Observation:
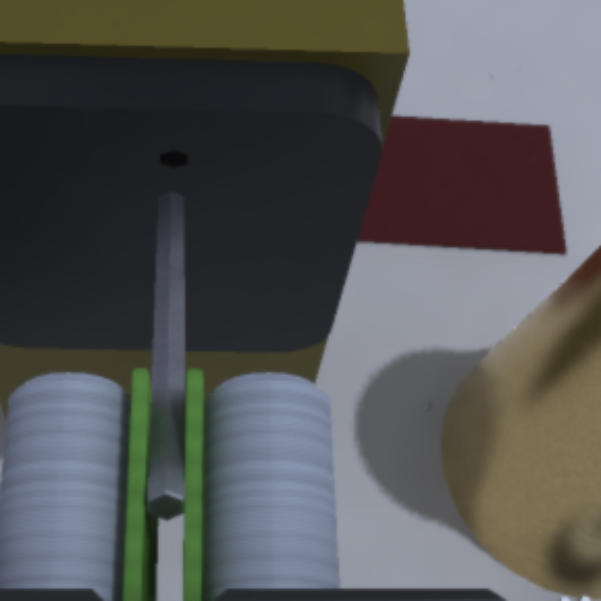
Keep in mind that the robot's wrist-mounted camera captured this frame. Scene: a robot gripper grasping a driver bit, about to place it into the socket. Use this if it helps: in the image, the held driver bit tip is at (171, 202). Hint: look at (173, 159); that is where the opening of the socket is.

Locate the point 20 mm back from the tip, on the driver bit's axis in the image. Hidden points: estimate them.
(169, 303)
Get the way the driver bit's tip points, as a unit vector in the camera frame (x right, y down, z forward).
[-0.03, -0.50, 0.87]
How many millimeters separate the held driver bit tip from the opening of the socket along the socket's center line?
8.9 mm
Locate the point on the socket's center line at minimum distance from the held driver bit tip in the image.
(172, 221)
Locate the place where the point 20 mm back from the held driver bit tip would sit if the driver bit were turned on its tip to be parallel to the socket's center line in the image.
(167, 363)
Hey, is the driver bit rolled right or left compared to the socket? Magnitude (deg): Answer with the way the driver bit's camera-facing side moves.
Unclear from this view: probably between 26 degrees left and 6 degrees right. I'd look again from closer, or from another side.
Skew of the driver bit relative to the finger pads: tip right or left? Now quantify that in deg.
2 degrees left
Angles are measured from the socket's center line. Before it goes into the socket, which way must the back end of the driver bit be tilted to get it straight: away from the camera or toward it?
The back end must be tilted 28° away from the camera.
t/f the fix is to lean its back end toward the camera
false
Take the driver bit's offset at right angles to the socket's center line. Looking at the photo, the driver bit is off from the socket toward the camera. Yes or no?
Yes
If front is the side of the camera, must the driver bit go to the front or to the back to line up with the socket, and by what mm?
To the back, 4.3 mm.
